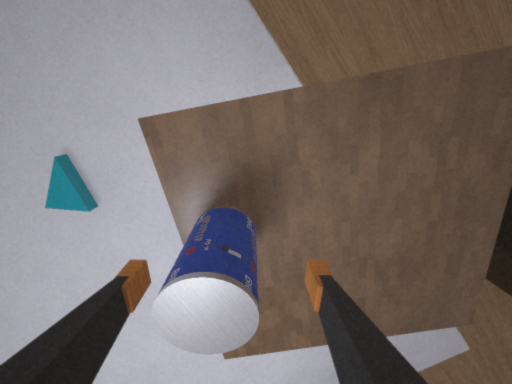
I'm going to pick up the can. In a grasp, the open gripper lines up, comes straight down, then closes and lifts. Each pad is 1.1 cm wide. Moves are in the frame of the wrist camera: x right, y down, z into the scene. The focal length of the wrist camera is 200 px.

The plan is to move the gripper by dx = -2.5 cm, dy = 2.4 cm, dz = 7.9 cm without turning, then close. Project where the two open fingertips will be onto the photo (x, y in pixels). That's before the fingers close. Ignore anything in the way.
[168, 263] and [253, 263]

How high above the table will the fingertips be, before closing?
7.0 cm

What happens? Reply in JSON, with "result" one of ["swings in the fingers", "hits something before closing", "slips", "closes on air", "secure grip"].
{"result": "hits something before closing"}

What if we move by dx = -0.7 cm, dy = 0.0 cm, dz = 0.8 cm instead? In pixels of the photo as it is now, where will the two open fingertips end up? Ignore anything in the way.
[144, 265] and [288, 264]

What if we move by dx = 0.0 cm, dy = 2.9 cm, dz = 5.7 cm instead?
[190, 279] and [286, 279]

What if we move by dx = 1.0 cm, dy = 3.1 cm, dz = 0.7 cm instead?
[178, 327] and [323, 325]

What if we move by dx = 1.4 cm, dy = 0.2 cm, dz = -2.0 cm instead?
[158, 300] and [357, 298]

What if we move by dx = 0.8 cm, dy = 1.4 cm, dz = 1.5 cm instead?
[180, 286] and [314, 285]

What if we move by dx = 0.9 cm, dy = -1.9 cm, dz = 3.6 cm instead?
[194, 219] and [306, 220]

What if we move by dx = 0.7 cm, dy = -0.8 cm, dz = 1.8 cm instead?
[180, 244] and [310, 244]
